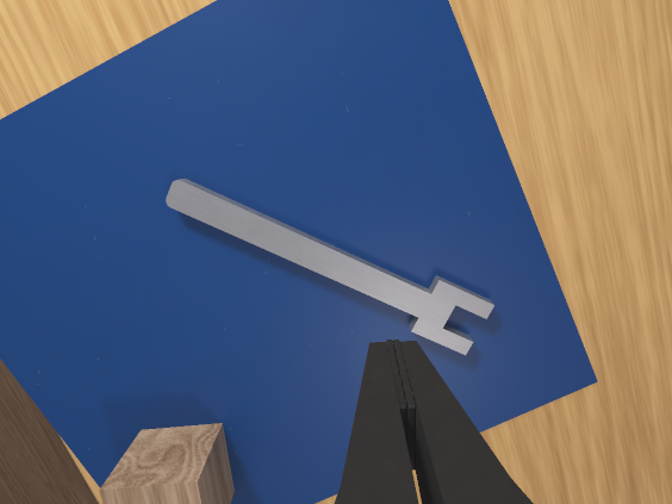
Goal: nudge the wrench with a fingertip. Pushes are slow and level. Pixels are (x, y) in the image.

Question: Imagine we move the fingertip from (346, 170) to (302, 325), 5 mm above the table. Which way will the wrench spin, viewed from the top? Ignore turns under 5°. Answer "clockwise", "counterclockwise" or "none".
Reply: counterclockwise

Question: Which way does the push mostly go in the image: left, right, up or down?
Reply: down
